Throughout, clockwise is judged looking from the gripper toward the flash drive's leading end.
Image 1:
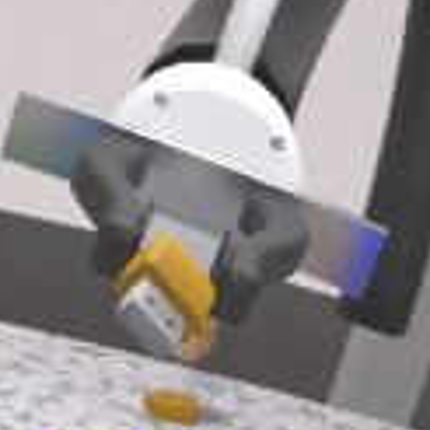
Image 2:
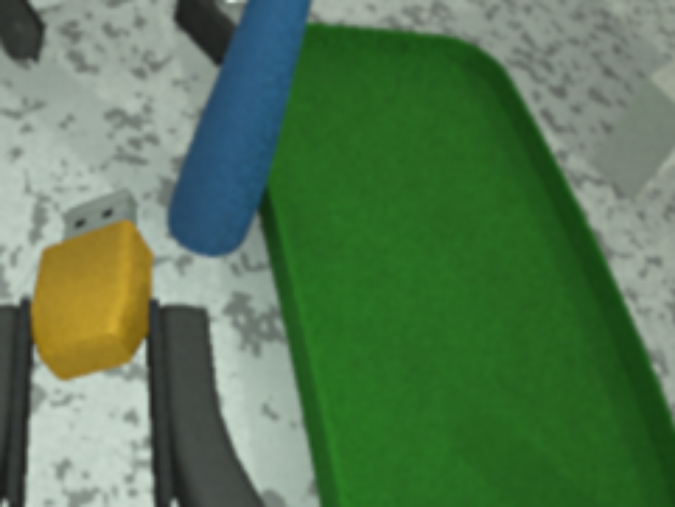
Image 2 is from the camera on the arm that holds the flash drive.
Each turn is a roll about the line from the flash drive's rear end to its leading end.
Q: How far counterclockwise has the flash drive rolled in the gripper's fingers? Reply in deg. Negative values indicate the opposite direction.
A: 29
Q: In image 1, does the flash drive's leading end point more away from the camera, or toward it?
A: toward
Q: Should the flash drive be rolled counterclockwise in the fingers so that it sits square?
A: no
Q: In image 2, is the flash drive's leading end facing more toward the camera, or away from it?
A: away
